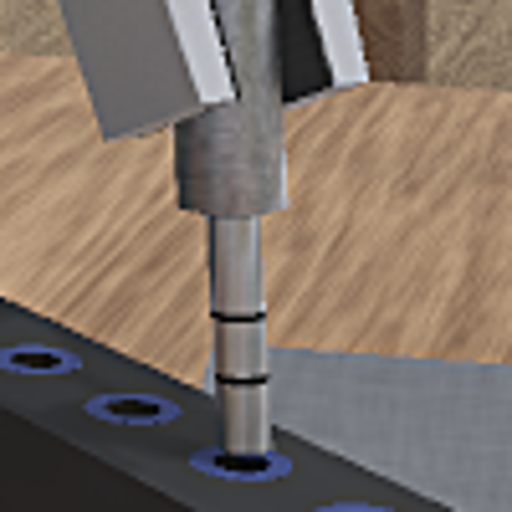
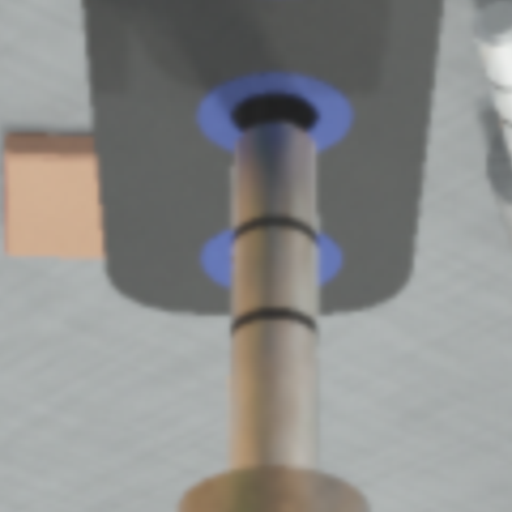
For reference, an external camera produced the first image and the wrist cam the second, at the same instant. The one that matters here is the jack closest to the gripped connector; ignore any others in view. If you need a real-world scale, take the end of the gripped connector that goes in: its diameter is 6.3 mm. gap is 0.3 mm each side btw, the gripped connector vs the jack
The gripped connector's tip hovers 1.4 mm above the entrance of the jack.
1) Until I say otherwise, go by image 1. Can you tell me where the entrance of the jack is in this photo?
[241, 463]

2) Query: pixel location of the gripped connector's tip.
[245, 454]

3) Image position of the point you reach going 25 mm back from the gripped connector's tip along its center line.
[234, 246]

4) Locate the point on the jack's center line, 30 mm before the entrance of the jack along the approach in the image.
[237, 217]

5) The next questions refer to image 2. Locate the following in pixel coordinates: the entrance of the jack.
[275, 116]

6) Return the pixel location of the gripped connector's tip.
[274, 138]

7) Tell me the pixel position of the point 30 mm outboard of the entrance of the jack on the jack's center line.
[275, 499]

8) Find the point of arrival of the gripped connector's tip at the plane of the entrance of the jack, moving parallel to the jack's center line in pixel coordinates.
[274, 122]

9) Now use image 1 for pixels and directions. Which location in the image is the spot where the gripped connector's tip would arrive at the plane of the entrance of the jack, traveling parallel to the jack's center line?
[246, 465]

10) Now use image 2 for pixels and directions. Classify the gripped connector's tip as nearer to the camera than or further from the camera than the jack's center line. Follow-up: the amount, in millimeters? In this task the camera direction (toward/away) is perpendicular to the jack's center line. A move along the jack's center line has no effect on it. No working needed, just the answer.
0.9 mm further

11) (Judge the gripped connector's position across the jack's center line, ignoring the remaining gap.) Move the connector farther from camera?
No

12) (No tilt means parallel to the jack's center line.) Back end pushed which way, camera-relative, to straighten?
Away from the camera.

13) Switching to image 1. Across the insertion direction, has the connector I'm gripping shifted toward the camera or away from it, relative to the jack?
It has shifted toward the camera.

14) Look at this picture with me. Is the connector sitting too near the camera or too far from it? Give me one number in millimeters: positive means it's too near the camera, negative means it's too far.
+0.7 mm
